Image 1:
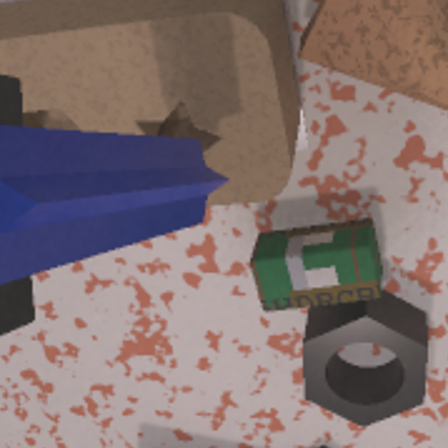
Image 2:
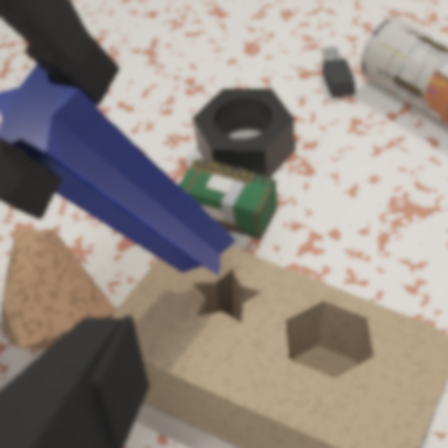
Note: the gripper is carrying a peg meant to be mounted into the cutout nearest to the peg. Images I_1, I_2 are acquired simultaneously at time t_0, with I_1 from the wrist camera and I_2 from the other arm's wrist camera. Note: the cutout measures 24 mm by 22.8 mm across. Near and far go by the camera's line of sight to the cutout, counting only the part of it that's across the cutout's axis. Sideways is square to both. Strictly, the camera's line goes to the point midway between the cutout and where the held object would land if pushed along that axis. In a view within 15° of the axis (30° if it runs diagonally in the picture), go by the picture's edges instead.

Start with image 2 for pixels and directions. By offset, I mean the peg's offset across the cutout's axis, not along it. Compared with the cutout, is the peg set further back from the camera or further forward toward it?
Further back

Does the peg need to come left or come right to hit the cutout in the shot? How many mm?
Right, 5.9 mm

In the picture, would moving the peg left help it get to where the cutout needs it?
No

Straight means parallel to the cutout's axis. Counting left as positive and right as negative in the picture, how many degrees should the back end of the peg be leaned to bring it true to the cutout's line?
-17°

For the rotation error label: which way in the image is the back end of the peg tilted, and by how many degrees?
Left, 17°

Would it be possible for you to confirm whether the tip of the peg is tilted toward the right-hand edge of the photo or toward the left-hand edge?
It is tilted toward the right-hand edge.

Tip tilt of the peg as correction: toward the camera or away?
As correction, the tip should be tilted 29° toward the camera.

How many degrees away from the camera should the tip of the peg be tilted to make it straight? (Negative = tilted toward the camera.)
-29°

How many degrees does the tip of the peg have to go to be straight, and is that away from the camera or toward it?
29°, toward the camera
